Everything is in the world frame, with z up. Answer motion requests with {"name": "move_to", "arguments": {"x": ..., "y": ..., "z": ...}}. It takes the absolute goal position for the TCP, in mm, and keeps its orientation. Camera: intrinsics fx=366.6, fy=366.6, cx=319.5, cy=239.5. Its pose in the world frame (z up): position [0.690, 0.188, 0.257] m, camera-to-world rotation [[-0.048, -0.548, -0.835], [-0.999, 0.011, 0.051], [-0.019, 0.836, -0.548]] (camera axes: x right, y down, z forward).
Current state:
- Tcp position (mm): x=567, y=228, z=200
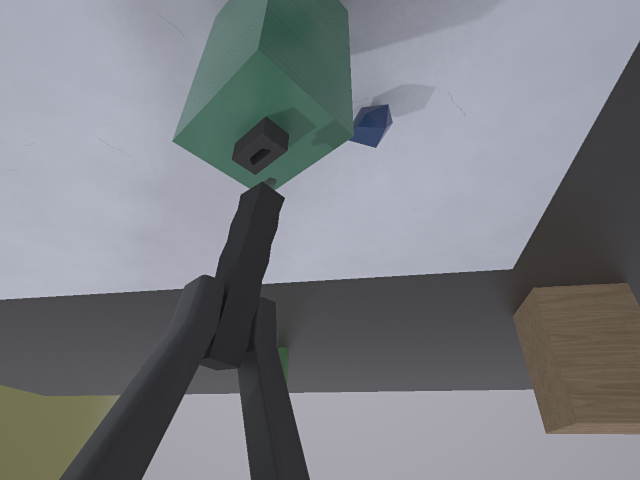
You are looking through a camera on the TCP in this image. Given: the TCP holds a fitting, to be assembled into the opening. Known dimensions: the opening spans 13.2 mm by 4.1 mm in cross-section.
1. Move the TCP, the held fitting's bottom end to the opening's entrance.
{"name": "move_to", "arguments": {"x": 574, "y": 231, "z": 191}}
